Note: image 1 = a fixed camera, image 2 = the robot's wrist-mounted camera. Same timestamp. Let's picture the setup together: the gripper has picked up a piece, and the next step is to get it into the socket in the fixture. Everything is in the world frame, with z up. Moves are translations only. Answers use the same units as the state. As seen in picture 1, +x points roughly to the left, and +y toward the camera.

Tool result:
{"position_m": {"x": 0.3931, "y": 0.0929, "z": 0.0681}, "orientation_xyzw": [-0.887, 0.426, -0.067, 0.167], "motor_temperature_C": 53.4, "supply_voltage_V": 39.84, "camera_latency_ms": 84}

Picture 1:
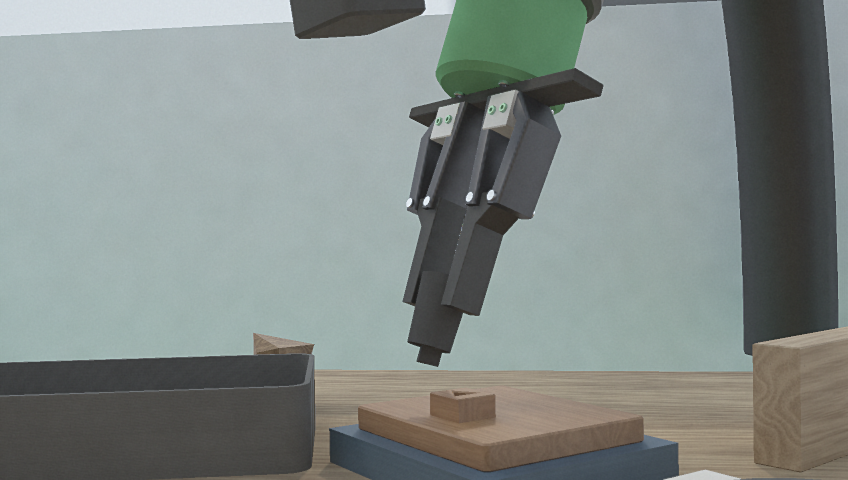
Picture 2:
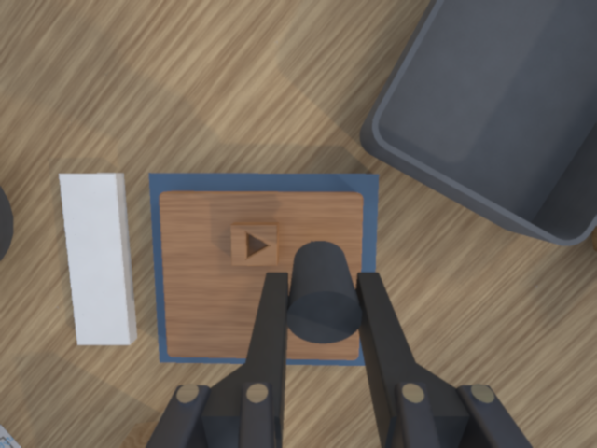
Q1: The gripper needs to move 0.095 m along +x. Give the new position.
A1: {"x": 0.4881, "y": 0.0929, "z": 0.0681}
